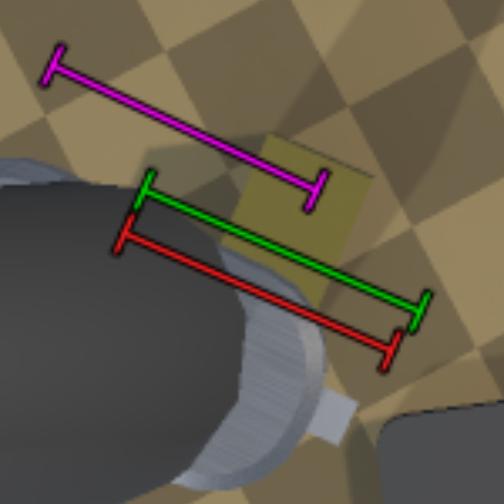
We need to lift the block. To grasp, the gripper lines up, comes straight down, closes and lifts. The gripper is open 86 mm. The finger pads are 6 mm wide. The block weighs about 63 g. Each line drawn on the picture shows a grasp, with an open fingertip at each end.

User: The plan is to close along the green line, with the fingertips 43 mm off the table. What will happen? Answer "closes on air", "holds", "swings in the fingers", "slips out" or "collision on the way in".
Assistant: closes on air
